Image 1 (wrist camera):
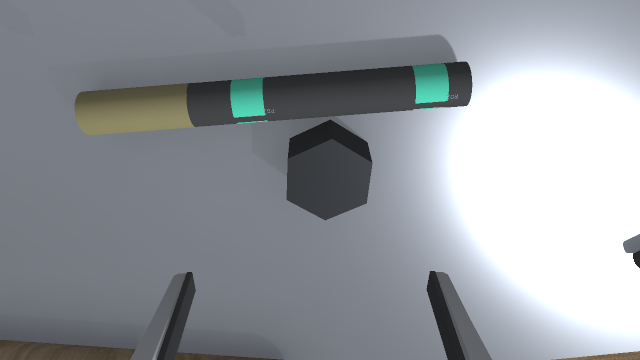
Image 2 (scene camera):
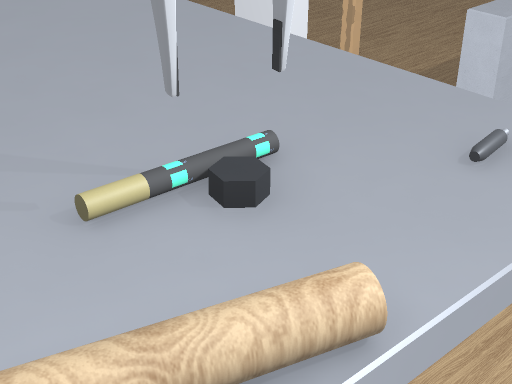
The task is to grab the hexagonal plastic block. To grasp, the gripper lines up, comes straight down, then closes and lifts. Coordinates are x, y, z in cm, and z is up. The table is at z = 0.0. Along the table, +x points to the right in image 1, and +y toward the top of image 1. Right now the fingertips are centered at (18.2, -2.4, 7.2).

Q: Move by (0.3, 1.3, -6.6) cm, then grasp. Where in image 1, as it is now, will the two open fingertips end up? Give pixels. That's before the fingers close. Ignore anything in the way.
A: (234, 134) and (400, 135)

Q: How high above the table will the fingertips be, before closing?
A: 0.6 cm

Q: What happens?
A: It slips out as the fingers close.
